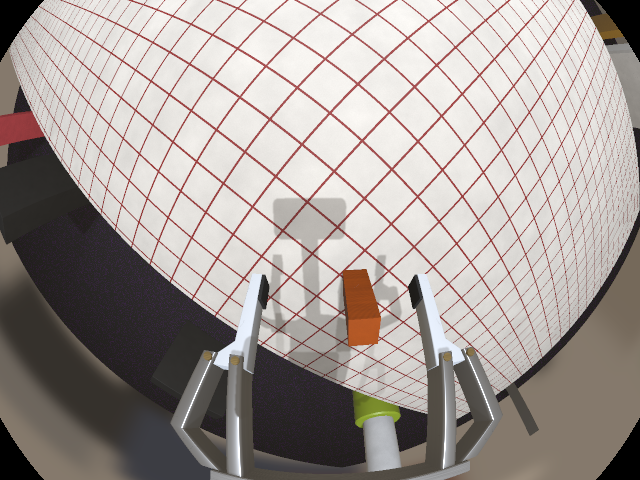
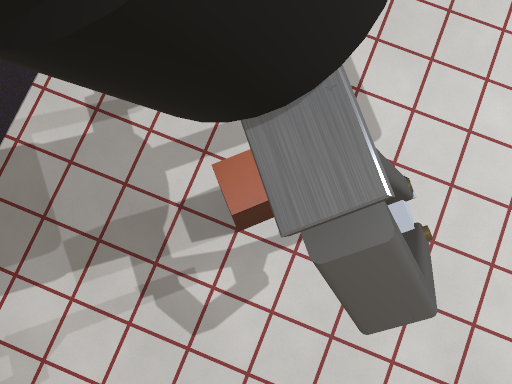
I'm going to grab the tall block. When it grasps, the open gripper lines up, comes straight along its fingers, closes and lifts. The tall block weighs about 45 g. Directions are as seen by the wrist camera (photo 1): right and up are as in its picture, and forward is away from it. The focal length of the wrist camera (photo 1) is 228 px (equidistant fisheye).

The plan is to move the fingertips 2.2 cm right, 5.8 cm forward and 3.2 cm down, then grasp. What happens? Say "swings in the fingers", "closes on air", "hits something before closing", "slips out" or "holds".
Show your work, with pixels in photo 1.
Open fingertips: (309, 305) and (407, 303)
Their height above the table: 3.8 cm
Way in: clear.
The fingers overlap it by 3.7 cm from their tips.
Width at the pads: 2.4 cm
Once gripped, the pads press on it head-on.
Weight: about 45 g
Center of mass: (358, 304)
The pads can hold that.
Answer: holds
